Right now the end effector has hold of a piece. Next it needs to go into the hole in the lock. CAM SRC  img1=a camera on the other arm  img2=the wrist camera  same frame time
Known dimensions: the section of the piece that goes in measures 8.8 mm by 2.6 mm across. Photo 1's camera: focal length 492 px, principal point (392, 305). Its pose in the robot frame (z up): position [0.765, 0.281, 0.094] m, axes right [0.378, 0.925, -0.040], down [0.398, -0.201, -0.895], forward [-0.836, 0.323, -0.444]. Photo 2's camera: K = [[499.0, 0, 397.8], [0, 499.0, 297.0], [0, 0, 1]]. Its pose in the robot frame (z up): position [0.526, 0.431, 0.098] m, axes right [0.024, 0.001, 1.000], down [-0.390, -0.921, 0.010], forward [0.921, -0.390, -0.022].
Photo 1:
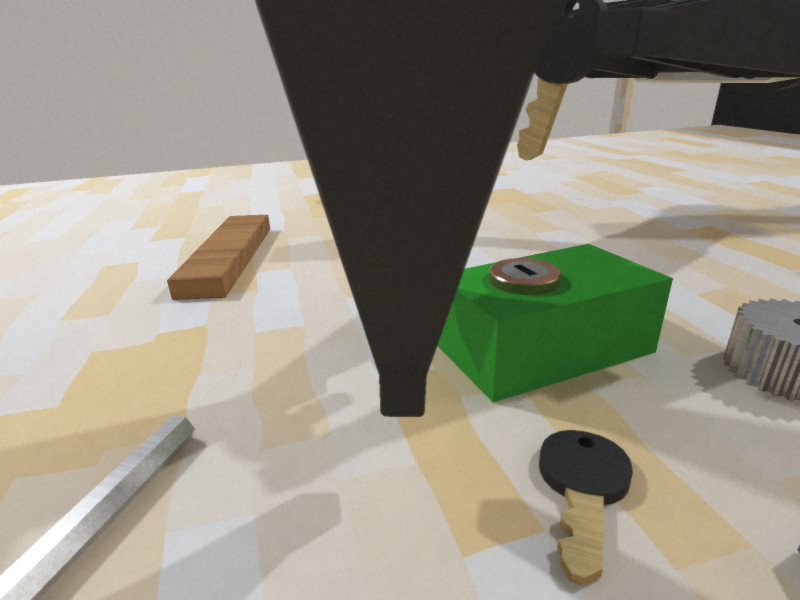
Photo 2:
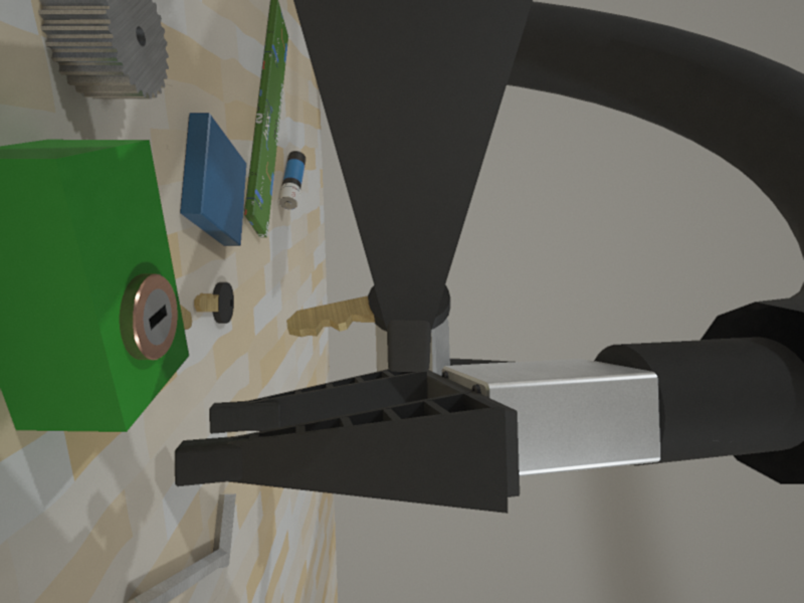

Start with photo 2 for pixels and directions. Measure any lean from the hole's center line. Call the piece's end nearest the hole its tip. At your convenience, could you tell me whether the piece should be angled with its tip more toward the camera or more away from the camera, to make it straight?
Away

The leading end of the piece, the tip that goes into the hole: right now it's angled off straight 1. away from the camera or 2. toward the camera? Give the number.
2

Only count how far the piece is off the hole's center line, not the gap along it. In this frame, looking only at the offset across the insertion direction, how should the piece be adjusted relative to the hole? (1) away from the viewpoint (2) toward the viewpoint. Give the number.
1

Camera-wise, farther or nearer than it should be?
Nearer

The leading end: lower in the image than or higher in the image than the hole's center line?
Lower

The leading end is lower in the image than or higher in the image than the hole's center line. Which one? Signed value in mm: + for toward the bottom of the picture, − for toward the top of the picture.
2.3

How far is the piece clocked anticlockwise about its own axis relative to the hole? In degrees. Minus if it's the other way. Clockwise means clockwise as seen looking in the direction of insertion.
17

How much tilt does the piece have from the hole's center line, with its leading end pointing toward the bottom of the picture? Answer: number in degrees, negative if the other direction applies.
13

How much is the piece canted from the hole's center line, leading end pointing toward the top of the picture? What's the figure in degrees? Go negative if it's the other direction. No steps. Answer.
-13

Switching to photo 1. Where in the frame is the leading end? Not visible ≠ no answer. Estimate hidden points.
(525, 158)

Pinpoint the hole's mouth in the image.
(525, 270)

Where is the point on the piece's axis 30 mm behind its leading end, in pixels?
(562, 47)

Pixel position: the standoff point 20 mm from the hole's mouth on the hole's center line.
(530, 209)

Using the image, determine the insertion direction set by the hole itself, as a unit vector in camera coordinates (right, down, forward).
[0.04, 0.90, 0.44]

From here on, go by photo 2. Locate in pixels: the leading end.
(287, 327)

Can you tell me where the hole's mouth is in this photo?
(158, 316)

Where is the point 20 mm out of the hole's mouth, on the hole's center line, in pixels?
(233, 317)

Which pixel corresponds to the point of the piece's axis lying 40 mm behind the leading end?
(437, 295)

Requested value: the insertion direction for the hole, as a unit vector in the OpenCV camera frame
[-1.00, -0.01, 0.02]

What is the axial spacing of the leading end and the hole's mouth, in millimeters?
34.9 mm

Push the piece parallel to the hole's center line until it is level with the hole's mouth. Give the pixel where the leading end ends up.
(153, 325)

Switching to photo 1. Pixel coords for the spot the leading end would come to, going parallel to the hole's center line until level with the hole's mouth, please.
(516, 267)

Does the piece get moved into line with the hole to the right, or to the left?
right

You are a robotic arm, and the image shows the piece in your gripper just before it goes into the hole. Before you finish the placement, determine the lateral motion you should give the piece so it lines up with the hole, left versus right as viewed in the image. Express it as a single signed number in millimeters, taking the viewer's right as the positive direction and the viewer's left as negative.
+2.7 mm

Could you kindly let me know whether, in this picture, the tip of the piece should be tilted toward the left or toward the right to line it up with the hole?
The tip should be tilted toward the right.
